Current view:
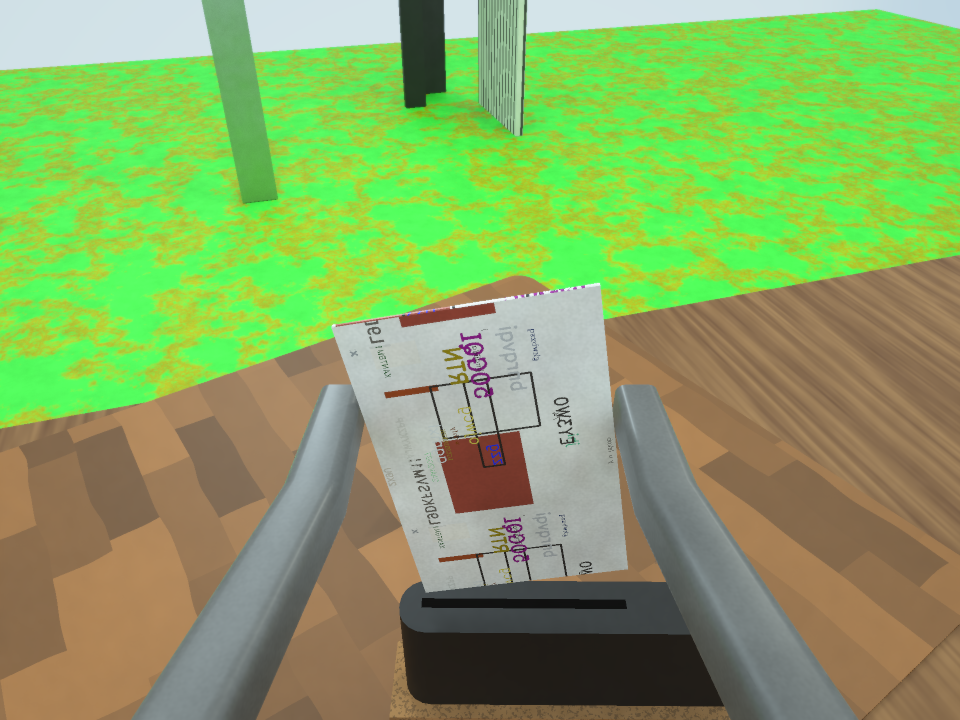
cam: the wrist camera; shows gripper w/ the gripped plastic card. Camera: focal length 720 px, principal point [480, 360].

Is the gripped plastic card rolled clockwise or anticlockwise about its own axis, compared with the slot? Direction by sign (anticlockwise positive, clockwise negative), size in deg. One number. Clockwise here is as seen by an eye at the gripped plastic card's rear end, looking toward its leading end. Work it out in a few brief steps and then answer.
Across its leading end, its midline runs from [431, 591] to [622, 568]
Matched to the slot, that would run from [431, 590] to [622, 569]
So it's rolled about 0°
Answer: 0
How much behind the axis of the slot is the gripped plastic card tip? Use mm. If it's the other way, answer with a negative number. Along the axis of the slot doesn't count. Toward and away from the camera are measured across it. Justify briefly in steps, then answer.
Leading end at [525, 580], slot at [523, 603]
Gap along the axis ≈ 10.8 mm
Pushed straight in, it lands at [524, 605]
Its miss has a component of 1.6 px toward the viewer
Scale that way ≈ 3.12 px/mm
Offset = 1.6 / 3.12 = 0.5 mm
Answer: -0.5
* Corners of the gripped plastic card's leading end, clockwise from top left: [431, 589], [622, 567], [622, 570], [430, 592]
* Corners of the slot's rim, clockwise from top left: [422, 598], [625, 599], [627, 609], [421, 607]
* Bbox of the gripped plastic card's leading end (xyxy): [430, 567, 622, 592]
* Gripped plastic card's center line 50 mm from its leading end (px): [493, 440]
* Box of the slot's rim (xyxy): [421, 598, 627, 609]
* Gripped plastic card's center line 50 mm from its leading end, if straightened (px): [533, 438]
